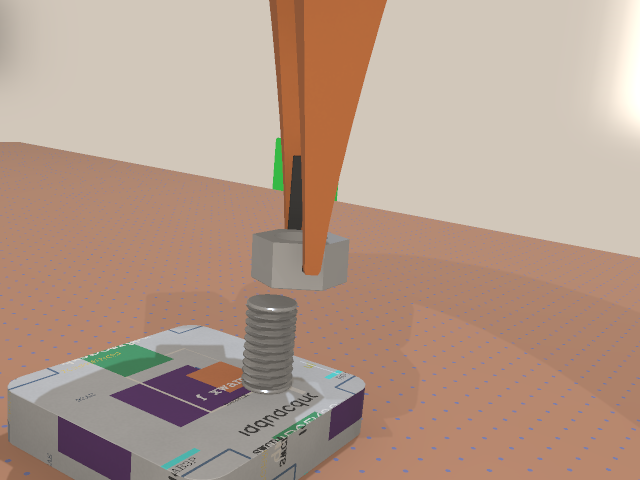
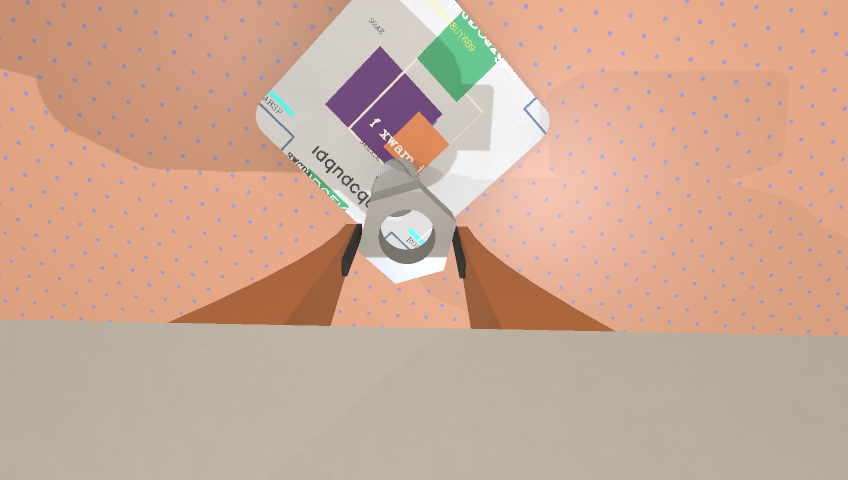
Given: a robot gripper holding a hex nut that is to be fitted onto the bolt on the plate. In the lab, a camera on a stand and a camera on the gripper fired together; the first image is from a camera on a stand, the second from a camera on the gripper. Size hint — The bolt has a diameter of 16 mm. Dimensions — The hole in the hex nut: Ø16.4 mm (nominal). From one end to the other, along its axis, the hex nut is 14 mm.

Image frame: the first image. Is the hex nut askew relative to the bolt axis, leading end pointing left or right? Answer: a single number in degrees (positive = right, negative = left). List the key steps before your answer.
Leading end at [298, 279]
10 mm back along its center line: [300, 248]
If it were straight, that would be at [301, 248]
The difference has a component of 1.1 px left
At about 3.27 px/mm, that's 1.1 / 3.27 = 0.3 mm
Its back end leans asin(0.3 / 10) = 2° that way, so its leading end points right
=> +2
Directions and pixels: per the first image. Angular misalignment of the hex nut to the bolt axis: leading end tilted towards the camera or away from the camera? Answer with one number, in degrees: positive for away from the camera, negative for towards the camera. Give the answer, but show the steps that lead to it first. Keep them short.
If it were straight, the hex nut would be seen about 75° from end-on
It's seen about 77° from end-on
Its back end leans 77 - 75 = 2° away from the camera, so its leading end points towards the camera
=> -2
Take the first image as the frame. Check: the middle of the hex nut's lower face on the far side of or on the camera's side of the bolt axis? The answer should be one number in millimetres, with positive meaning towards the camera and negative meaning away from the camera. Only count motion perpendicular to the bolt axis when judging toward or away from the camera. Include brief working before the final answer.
The first image: leading end at [298, 279], bolt at [272, 301]
The second image: leading end at [406, 224], bolt at [394, 194]
Let g be the gap along the axis, d the offset away from the first image's camera, and s the offset to the right in the first image
s ≈ 7.5 mm
In the first image it looks 7.0 mm out along the axis: 0.96 g + 0.29 d - 0.01 s = 7.0
In the second image it looks 5.7 mm across the axis (right is positive): 1.0 d + 0.03 s = 5.7
Solving: g = 5.7 mm, d = 5.5 mm
=> -5.5
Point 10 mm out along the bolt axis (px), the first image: [274, 269]
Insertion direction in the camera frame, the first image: [-0.09, 0.98, 0.20]
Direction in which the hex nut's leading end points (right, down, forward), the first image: [-0.05, 0.98, 0.18]
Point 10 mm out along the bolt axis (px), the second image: [393, 202]
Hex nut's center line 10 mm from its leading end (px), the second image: [407, 233]
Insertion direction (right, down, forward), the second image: [0.00, -0.32, 0.95]
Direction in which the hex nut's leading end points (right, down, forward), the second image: [-0.04, -0.29, 0.96]
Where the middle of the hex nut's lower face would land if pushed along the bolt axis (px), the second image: [407, 219]
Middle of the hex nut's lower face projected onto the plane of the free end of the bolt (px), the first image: [297, 297]
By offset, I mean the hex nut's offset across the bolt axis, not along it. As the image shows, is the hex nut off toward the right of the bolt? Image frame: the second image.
Yes
